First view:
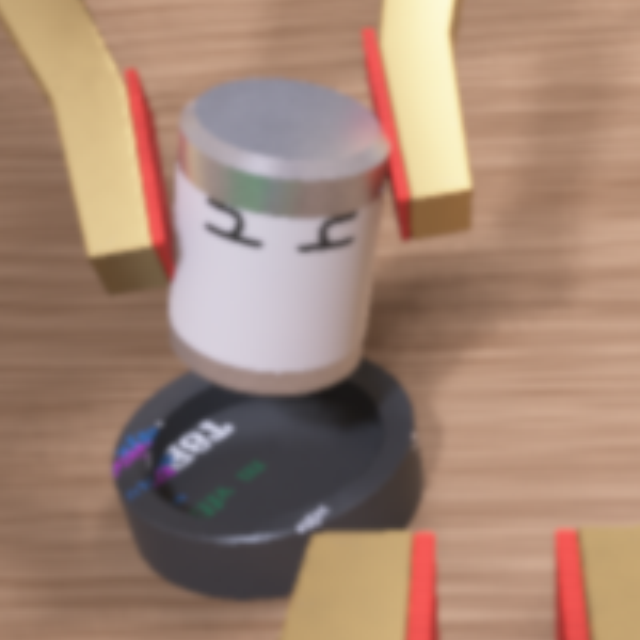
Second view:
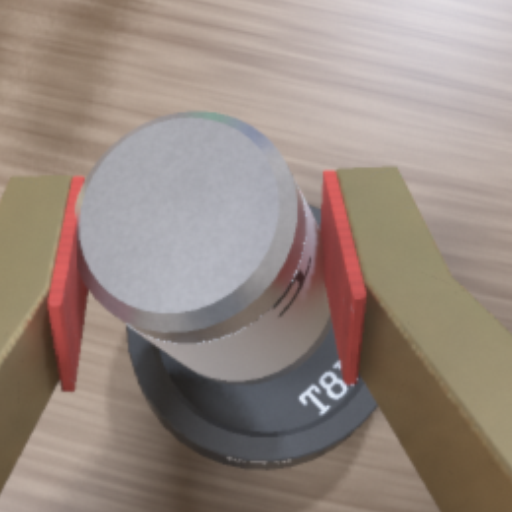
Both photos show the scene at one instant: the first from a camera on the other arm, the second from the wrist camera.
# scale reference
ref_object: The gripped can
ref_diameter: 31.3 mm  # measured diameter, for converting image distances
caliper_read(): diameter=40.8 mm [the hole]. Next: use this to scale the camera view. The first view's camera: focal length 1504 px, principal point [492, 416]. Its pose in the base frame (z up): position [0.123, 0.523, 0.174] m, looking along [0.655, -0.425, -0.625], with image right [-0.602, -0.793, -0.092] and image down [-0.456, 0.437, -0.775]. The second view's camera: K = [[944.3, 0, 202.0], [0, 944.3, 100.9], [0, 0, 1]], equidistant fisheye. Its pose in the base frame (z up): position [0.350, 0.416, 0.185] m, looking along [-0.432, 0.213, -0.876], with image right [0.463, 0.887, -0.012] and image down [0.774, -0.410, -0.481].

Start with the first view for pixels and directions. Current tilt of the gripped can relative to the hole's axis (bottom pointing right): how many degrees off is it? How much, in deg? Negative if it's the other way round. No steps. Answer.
-15.2

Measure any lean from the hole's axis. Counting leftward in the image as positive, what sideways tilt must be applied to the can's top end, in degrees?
15.2°
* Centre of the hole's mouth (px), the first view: [263, 434]
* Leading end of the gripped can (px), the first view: [265, 347]
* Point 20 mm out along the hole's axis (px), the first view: [240, 340]
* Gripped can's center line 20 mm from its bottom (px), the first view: [276, 242]
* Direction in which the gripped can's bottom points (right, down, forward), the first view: [-0.17, 0.80, 0.57]
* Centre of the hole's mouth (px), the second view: [265, 323]
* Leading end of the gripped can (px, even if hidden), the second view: [249, 296]
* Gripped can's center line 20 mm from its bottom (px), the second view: [218, 261]
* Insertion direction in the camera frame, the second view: [0.01, 0.48, 0.88]
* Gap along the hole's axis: 18 mm
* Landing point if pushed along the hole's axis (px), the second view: [245, 324]
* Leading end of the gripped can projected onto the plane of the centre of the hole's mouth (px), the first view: [284, 430]
